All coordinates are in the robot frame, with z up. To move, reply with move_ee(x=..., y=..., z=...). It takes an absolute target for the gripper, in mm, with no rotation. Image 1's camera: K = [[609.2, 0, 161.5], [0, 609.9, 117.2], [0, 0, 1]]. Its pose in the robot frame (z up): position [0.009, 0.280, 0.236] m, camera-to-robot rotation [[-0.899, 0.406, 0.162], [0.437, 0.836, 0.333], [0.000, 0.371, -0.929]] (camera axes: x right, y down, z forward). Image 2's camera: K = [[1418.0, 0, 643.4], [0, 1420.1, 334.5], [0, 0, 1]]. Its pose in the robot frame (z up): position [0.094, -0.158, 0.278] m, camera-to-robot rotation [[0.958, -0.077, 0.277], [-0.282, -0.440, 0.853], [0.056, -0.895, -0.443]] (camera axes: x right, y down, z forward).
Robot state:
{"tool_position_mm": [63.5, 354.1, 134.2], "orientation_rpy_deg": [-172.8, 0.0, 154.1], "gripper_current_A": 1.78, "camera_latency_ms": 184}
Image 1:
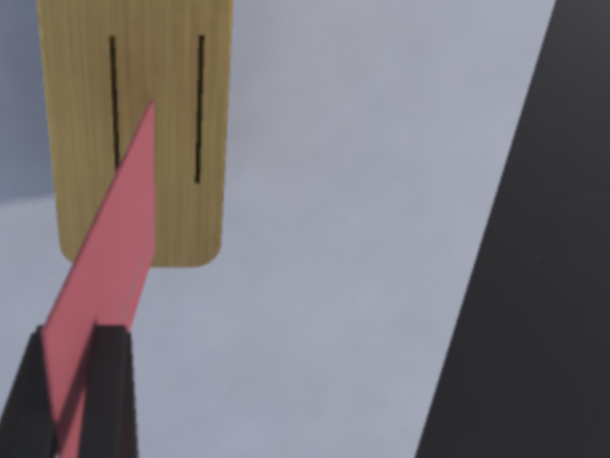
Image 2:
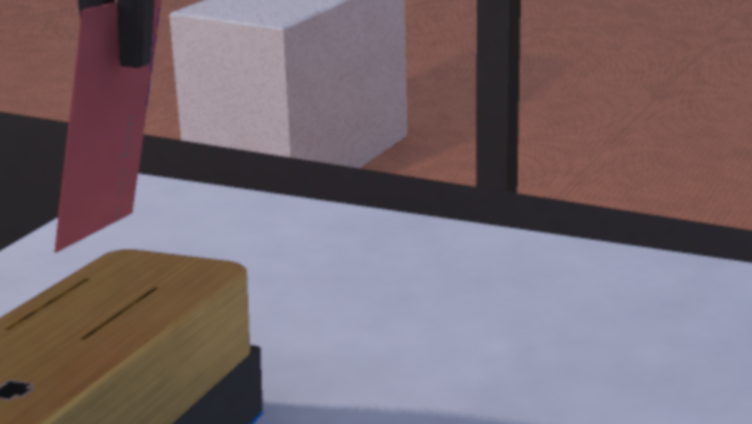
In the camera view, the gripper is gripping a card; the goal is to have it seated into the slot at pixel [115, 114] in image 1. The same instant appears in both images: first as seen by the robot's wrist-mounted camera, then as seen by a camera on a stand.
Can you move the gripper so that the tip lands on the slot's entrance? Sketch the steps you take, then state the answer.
Now at [63.5, 354.1, 134.2]
Move by [6.8, -15.7, -25.4]
x: 63.5 + 6.8 = 70.3
y: 354.1 - 15.7 = 338.4
z: 134.2 - 25.4 = 108.8
So: move_ee(x=70.3, y=338.4, z=108.8)
